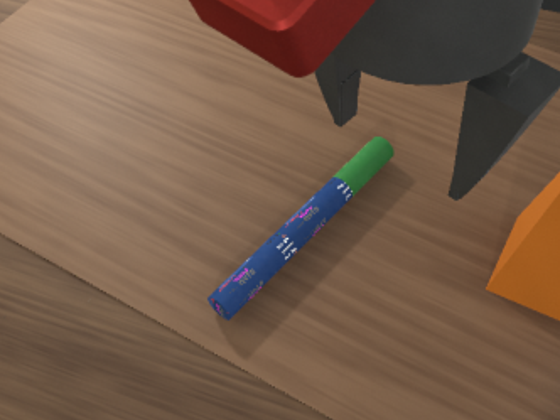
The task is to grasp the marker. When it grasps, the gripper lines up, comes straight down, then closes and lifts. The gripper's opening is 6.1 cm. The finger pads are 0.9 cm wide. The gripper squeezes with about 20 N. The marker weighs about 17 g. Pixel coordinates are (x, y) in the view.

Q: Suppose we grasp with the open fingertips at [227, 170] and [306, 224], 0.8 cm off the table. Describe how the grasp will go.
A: A finger hits the marker on the way in.
